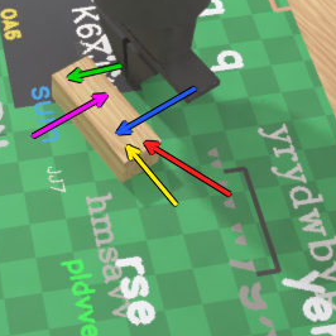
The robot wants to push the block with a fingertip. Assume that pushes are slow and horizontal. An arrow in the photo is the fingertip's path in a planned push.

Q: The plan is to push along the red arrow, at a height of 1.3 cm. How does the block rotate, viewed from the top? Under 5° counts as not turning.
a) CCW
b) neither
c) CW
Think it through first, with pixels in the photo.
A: The push goes from (229, 194) to (146, 143).
In the photo, it goes mostly left.
The center of mass is at (104, 118).
The push's line passes through the center of mass.
Pushing left, through the center of mass, slides it with almost no turn.
Answer: b
